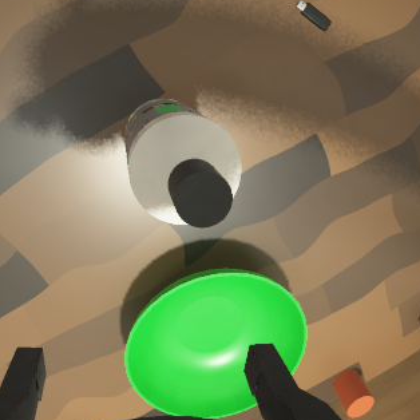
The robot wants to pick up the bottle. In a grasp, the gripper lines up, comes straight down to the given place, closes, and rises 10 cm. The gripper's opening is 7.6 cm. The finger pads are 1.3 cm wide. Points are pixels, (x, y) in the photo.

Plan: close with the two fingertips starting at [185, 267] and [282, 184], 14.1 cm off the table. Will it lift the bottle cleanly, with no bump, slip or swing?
No
